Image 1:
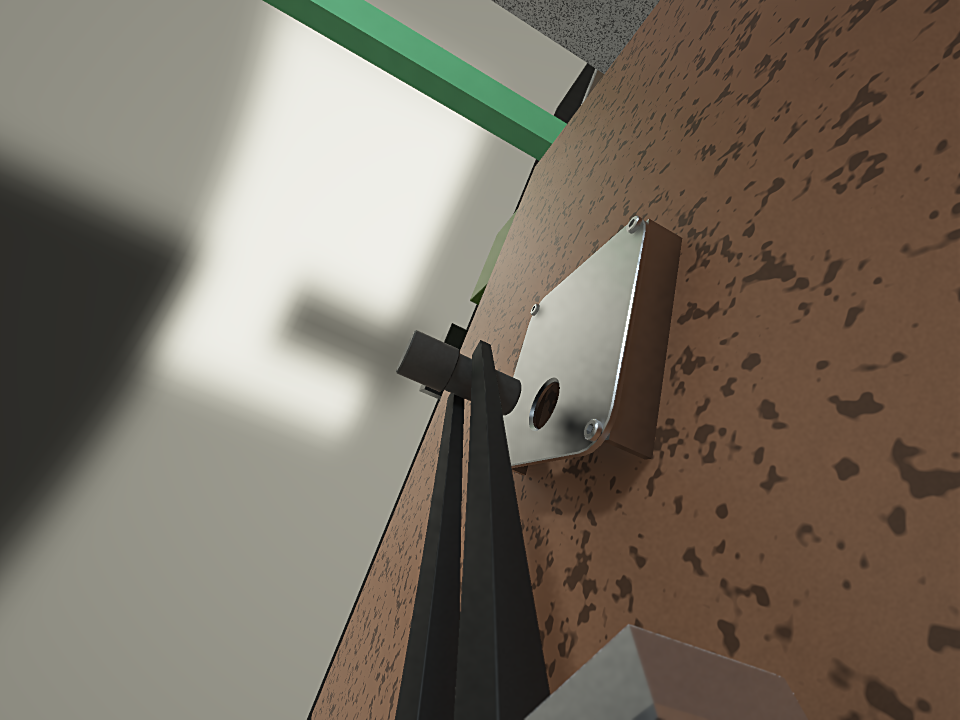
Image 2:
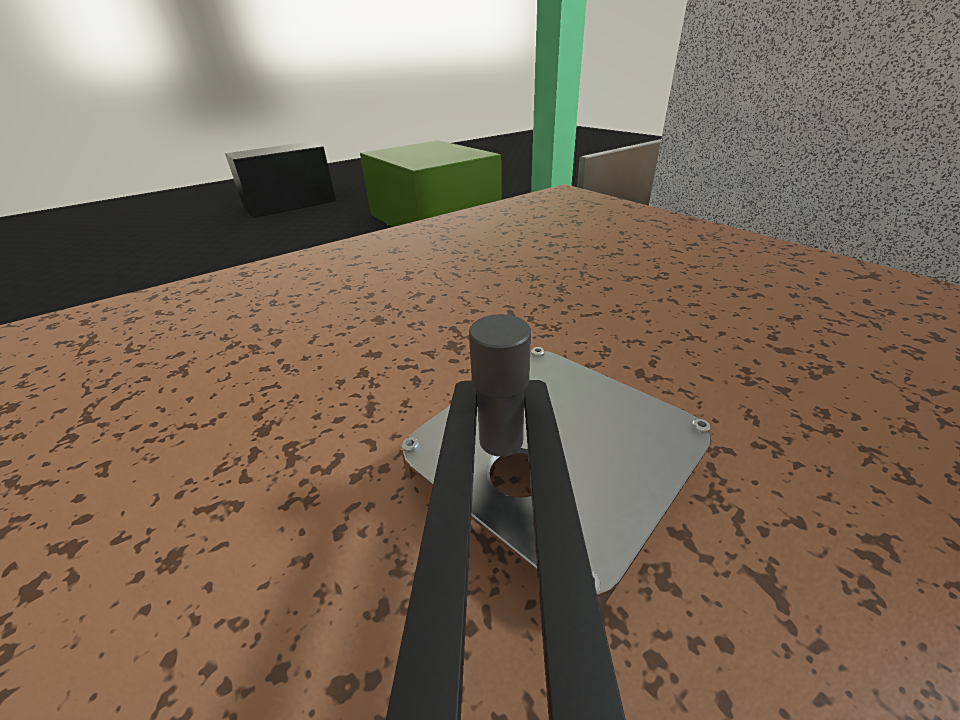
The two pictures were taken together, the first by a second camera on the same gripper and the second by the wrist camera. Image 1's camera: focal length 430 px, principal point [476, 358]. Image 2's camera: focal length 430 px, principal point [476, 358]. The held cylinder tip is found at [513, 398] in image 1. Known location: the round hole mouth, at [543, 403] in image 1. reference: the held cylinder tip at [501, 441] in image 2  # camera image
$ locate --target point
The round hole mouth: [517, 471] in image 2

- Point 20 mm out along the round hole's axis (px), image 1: [495, 382]
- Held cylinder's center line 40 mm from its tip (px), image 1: [415, 355]
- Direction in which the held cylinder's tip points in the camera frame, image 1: [0.89, 0.40, 0.21]
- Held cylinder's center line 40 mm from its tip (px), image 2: [499, 340]
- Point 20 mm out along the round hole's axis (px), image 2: [518, 428]
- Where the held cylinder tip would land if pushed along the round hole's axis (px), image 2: [501, 460]
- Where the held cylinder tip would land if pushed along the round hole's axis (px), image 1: [534, 407]
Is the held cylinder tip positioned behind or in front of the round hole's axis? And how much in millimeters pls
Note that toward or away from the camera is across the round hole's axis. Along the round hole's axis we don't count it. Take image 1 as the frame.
Behind, 6.4 mm
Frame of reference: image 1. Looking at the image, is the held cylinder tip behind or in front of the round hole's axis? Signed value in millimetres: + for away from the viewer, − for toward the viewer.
6.4
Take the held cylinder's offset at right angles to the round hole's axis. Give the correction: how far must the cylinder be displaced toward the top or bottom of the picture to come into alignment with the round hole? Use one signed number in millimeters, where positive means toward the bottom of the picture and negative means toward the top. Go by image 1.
-2.7 mm
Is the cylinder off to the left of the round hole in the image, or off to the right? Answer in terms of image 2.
It's off to the left.
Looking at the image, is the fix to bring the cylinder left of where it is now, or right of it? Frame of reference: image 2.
The fix is to bring it right.
